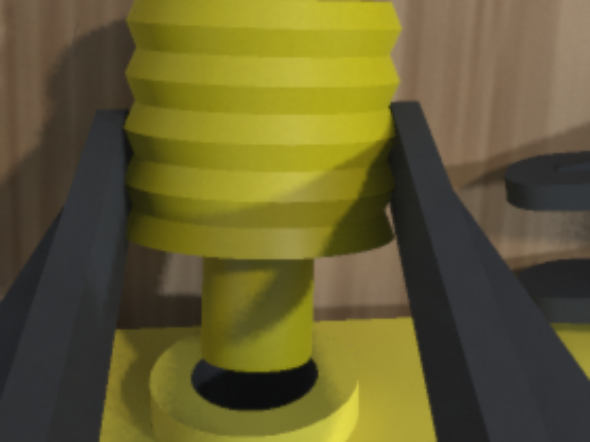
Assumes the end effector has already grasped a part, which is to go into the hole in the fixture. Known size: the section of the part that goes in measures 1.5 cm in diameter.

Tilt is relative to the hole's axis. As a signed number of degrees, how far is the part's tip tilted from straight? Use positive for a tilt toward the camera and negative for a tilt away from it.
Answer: +17°

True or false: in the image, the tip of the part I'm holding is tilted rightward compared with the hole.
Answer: False

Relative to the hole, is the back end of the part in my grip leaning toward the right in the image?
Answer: Yes

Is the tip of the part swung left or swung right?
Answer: It's swung left.
